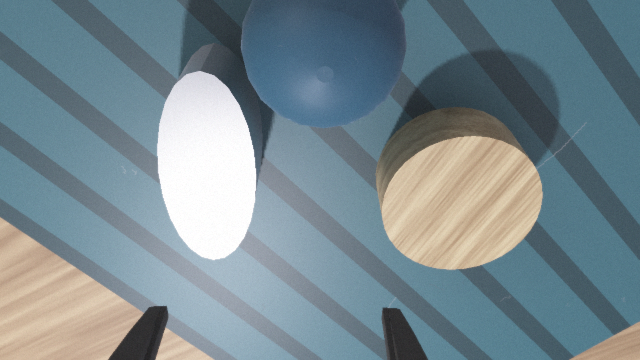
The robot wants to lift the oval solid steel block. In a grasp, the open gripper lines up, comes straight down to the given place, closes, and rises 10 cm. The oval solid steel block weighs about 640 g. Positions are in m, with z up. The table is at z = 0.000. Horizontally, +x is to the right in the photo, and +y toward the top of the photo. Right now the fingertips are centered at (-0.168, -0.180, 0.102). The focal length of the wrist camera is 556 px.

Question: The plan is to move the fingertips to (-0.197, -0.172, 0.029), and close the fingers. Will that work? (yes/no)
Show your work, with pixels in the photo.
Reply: Open fingertips: (134, 165) and (292, 166)
Their height above the table: 0.029 m
Way in: clear.
The fingers overlap it by 0.004 m from their tips.
Width at the pads: 0.037 m
Once gripped, the pads press on it head-on.
Weight: about 640 g
Center of mass: (213, 154), 0.002 m horizontally from the middle of where it's gripped
The pads can hold that.
Answer: yes
